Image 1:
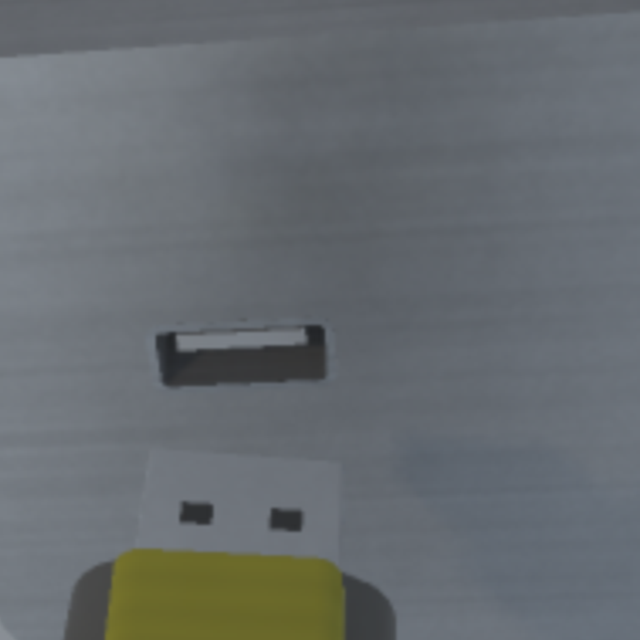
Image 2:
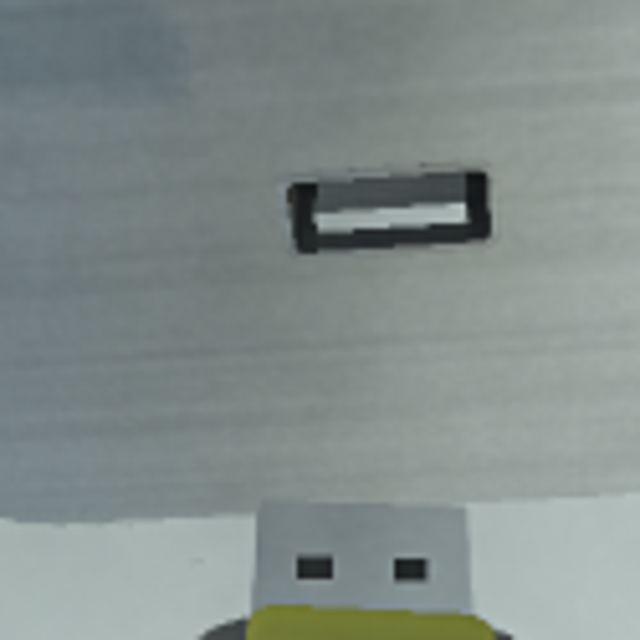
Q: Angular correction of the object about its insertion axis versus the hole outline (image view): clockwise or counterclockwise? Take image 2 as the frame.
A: counterclockwise
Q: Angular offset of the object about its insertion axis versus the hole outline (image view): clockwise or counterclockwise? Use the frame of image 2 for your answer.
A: clockwise
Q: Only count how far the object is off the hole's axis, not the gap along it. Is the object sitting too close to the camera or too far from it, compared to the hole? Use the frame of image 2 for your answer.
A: Too far
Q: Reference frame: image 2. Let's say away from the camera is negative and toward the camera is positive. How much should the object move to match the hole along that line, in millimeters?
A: +7 mm
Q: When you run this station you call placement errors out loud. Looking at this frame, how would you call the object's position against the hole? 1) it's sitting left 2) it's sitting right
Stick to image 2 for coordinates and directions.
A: 1
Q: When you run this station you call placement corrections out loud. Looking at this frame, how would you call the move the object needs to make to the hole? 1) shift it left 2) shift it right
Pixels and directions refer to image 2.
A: 2
